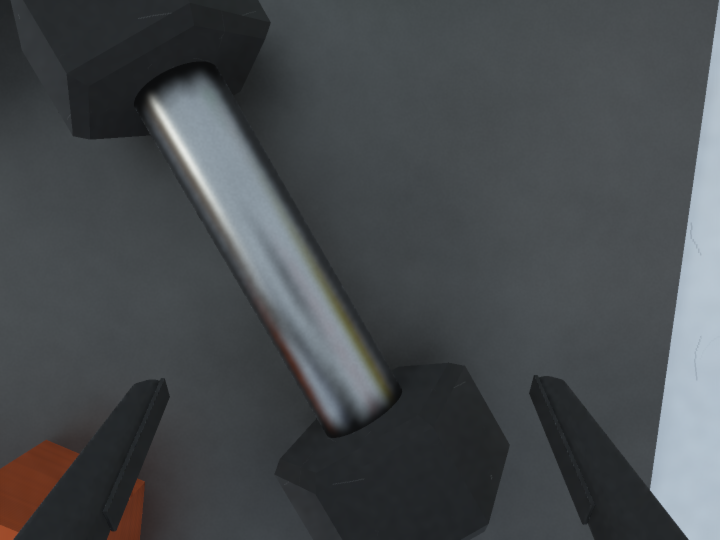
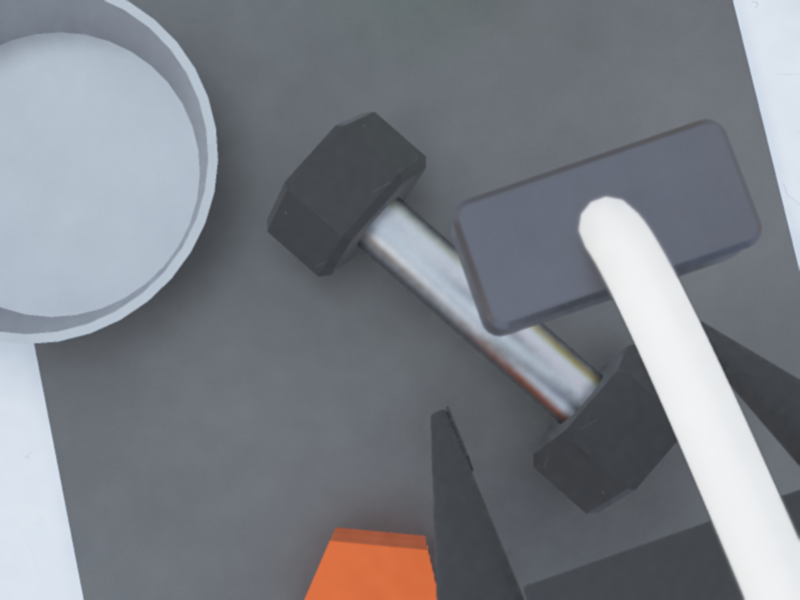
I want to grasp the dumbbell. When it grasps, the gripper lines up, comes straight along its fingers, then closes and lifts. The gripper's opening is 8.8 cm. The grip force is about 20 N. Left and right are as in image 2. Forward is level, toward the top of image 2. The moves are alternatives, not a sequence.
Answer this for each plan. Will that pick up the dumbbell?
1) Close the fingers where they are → No
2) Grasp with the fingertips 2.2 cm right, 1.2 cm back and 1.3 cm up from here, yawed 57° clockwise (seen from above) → No
